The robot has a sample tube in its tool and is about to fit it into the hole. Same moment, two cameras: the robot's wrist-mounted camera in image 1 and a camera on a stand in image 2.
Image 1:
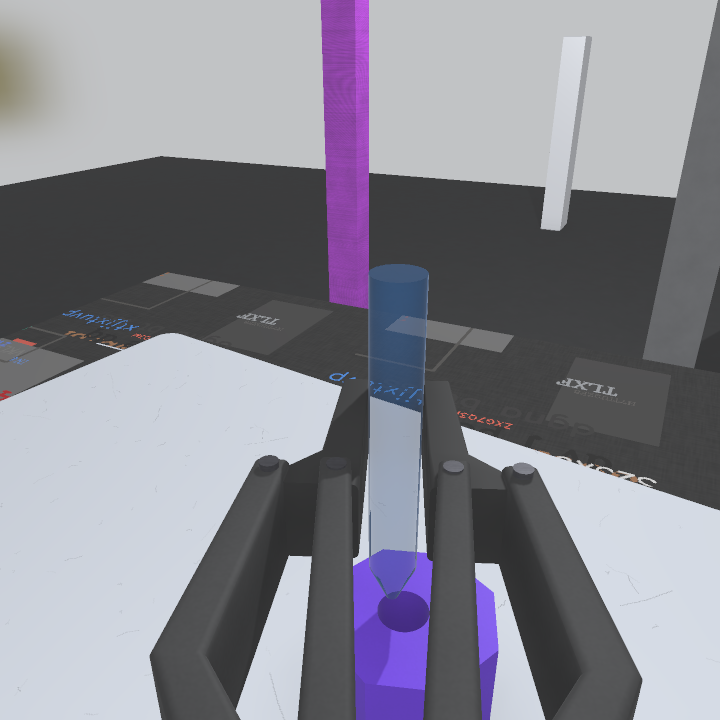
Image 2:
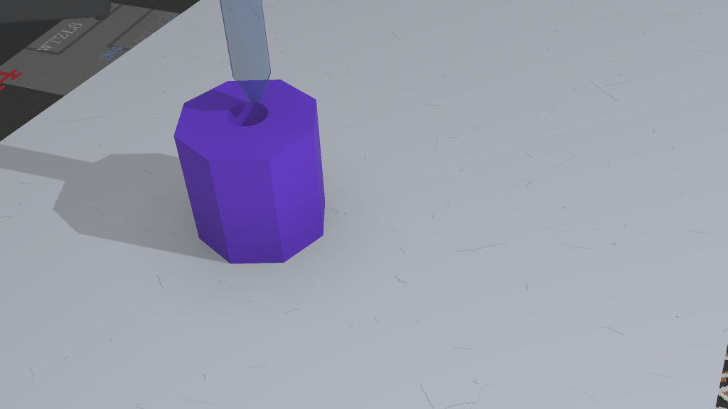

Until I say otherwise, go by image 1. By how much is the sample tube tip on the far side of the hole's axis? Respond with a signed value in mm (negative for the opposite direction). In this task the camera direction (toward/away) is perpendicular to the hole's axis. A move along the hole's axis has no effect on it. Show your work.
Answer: Image 1: tip at [391, 594], hole at [403, 610]
Image 2: tip at [256, 102], hole at [247, 114]
Let g be the gap along the axis, d the offset away from image 1's camera, and s the offset to the right in image 1
s ≈ -3.9 mm
In image 1 it looks 4.7 mm out along the axis: 0.67 g + 0.74 d + 0.01 s = 4.7
In image 2 it looks 4.4 mm out along the axis: 0.83 g - 0.08 d - 0.55 s = 4.4
Solving: g = 3.1 mm, d = 3.6 mm
Final answer: +3.6

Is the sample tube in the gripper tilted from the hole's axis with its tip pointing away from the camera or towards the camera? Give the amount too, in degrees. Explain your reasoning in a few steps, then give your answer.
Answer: If it were straight, the sample tube would be seen about 44° from end-on
It's seen about 44° from end-on
Its upper end leans 44 - 44 = 0°
Final answer: 0 degrees

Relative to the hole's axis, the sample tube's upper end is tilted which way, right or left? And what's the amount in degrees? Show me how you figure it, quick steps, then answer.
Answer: Tip at [391, 594]
50 mm back along its center line: [394, 473]
If it were straight, that would be at [394, 473]
The difference has a component of 0.0 px left
At about 3.31 px/mm, that's 0.0 / 3.31 = 0.0 mm
Its upper end leans asin(0.0 / 50) = 0° that way
Final answer: 0 degrees
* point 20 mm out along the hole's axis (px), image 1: [404, 565]
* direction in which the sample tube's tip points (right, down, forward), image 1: [0.01, 0.90, 0.44]
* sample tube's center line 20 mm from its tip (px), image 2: [249, 60]
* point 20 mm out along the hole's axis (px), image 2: [240, 72]
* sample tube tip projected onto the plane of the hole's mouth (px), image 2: [257, 108]
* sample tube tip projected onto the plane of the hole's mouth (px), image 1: [391, 601]
